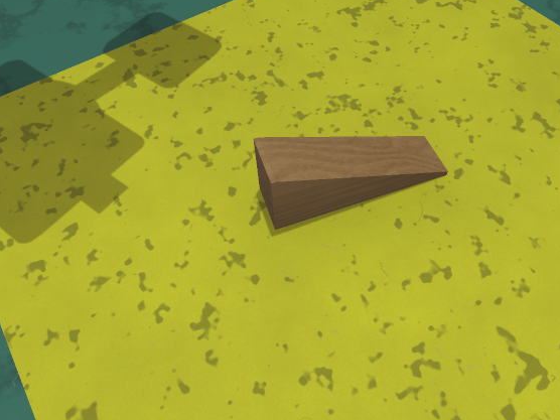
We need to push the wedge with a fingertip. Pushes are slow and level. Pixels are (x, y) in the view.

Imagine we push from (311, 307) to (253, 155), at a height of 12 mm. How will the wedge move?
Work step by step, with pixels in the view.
In the view, it goes mostly up.
The center of mass is at (332, 173).
The push's line passes left of the center of mass.
Pushing up, left of the center of mass, turns it clockwise.
Answer: It slides, and turns clockwise by about 55° (seen from above).
